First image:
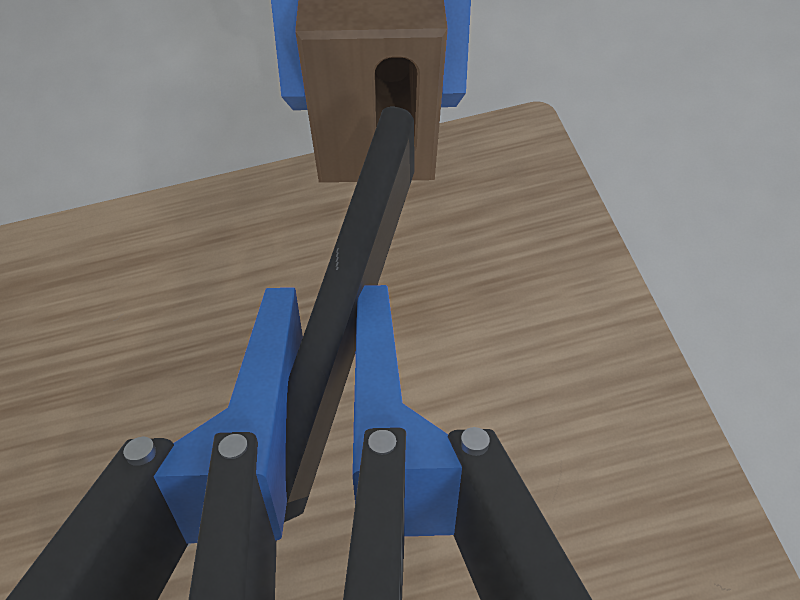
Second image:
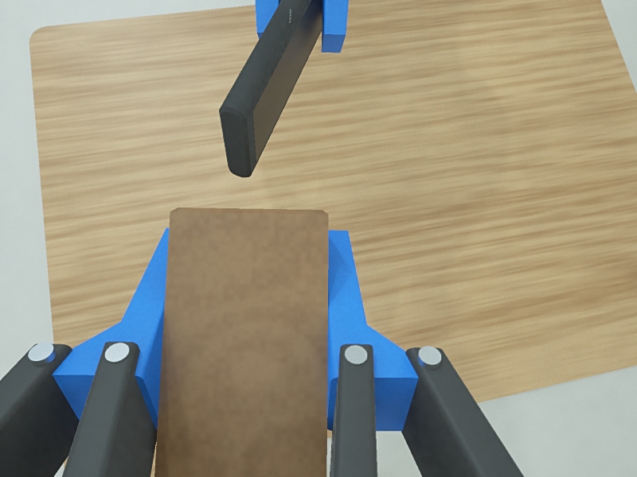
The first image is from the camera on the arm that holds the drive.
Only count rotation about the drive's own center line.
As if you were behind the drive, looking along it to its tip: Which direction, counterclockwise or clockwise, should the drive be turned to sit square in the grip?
Clockwise

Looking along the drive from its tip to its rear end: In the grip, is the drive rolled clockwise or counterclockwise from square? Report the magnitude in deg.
Clockwise, 3°

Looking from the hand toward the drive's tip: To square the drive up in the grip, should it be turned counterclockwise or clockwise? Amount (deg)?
Clockwise, 3°
